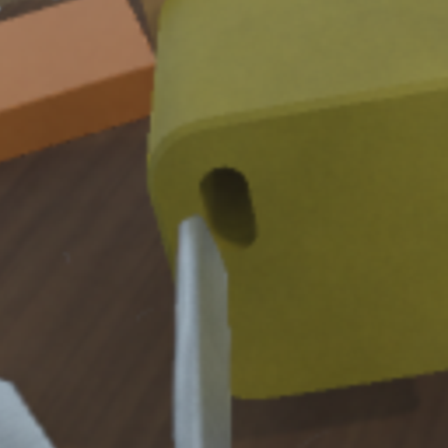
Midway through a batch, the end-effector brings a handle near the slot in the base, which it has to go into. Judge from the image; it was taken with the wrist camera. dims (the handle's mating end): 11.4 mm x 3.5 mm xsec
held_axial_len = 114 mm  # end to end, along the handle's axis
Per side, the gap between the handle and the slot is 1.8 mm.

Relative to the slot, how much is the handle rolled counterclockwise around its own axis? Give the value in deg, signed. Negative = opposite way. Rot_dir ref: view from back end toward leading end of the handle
10
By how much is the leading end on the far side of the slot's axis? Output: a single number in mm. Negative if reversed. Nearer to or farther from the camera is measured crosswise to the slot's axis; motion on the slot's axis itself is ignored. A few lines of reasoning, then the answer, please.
Leading end at (202, 235), slot at (229, 210)
Gap along the axis ≈ 10.4 mm
Pushed straight in, it lands at (202, 193)
Its miss has a component of 17.1 px toward the camera
Scale that way ≈ 5.77 px/mm
Offset = 17.1 / 5.77 = 3.0 mm
So: -3.0
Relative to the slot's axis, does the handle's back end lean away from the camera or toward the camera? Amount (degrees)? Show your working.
If it were straight, the handle would be seen about 35° from end-on
It's seen about 35° from end-on
Its back end leans 35 - 35 = 0°
So: 0 degrees
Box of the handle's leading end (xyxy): [188, 215, 217, 254]
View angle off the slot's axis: 34 degrees
